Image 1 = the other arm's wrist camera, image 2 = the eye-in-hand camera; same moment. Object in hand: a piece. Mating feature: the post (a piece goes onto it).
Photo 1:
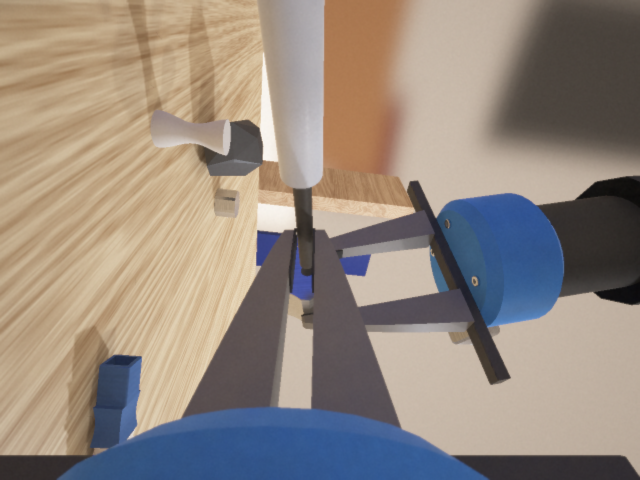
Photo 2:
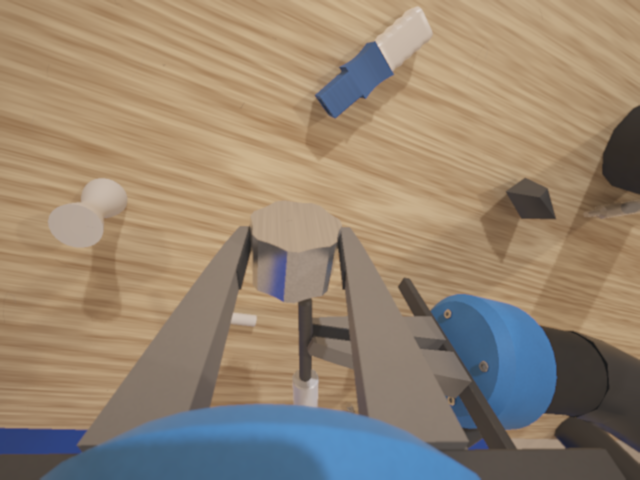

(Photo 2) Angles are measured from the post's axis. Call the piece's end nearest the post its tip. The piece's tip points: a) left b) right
a

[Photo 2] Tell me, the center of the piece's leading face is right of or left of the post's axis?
Left

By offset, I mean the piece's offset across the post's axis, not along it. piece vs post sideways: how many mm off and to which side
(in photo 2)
5.0 mm, left

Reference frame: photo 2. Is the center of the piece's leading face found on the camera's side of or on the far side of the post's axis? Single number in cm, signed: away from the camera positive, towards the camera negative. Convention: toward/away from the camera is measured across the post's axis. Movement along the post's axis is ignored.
-0.04

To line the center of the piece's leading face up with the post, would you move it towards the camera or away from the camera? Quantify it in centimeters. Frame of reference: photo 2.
Away, 0.04 cm
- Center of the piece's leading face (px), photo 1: (307, 270)
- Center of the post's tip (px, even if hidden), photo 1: (306, 264)
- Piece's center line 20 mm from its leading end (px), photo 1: (310, 292)
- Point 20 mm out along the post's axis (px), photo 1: (308, 285)
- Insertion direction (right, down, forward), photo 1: [0.00, -0.57, -0.82]
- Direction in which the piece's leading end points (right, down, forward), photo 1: [-0.05, -0.64, -0.77]
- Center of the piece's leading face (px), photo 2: (291, 272)
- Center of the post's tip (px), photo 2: (305, 299)
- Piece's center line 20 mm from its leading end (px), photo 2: (295, 229)
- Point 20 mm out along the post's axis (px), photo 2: (305, 259)
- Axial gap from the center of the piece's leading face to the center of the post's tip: 1.42 cm
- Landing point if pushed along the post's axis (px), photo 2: (292, 300)
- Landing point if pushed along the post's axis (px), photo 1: (306, 254)

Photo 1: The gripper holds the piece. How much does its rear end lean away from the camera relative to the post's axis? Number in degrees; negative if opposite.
-5

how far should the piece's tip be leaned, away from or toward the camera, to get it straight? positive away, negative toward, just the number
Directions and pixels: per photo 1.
-5°

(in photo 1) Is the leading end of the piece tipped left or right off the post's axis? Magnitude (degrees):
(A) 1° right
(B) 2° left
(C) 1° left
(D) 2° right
B
